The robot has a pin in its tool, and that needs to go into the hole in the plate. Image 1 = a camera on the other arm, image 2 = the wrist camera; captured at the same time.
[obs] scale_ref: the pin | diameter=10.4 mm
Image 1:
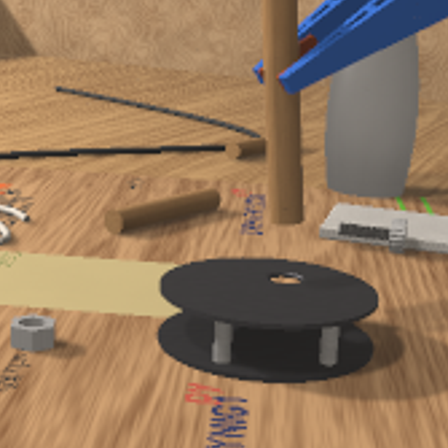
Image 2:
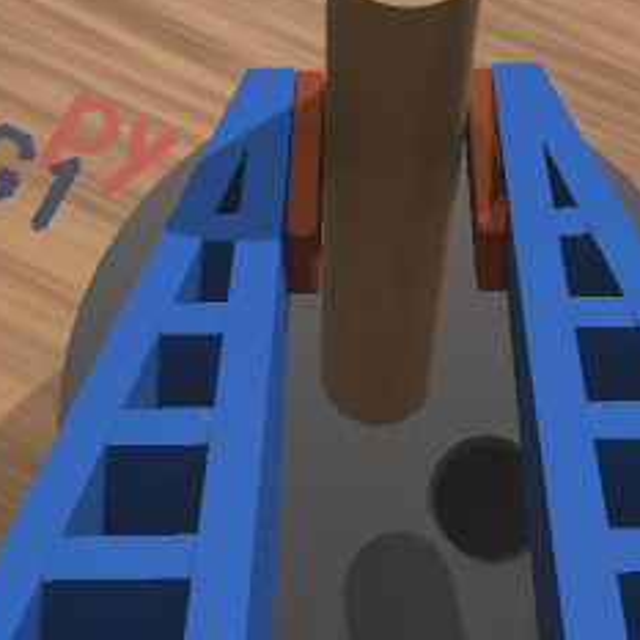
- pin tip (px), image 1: (286, 220)
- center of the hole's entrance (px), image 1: (285, 277)
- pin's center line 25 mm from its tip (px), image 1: (283, 138)
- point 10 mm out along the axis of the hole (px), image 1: (287, 246)
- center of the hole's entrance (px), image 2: (489, 499)
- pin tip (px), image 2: (377, 368)
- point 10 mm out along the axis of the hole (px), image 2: (493, 473)
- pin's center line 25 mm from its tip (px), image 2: (386, 241)
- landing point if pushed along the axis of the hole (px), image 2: (379, 432)
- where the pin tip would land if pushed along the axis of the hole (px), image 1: (281, 288)
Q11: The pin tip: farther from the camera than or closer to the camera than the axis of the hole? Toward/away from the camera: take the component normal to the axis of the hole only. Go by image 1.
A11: closer
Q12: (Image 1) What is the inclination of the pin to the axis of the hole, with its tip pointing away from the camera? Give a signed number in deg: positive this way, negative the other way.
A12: 1
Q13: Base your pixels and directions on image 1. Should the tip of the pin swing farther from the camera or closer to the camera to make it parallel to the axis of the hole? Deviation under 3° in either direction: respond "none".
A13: none
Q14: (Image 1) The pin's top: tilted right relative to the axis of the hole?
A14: no
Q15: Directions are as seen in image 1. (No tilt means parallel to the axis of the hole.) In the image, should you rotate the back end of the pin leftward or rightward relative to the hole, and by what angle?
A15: Rightward, 7°
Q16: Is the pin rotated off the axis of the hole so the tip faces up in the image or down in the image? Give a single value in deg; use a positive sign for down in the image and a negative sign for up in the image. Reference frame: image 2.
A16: 6
